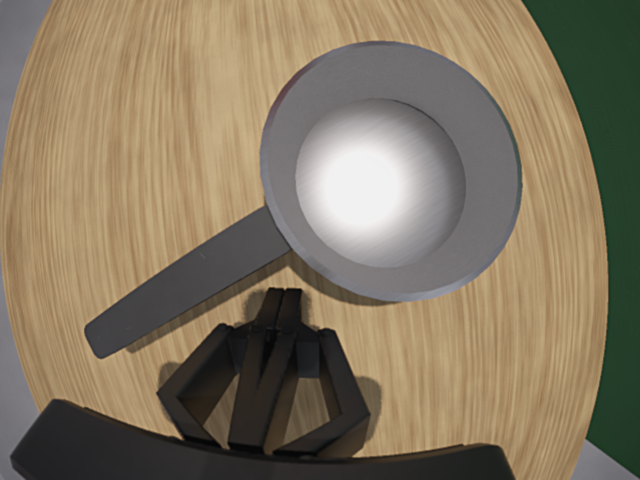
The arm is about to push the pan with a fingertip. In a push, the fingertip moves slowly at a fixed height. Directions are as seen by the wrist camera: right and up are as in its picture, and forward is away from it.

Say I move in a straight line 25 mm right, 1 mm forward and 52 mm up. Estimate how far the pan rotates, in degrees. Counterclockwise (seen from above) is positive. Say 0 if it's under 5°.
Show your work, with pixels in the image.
The push goes from [286, 306] to [333, 208].
In the image, it goes mostly up.
The center of mass is at [373, 180].
The push's line passes left of the center of mass.
Pushing up, left of the center of mass, turns it clockwise.
Answer: -8
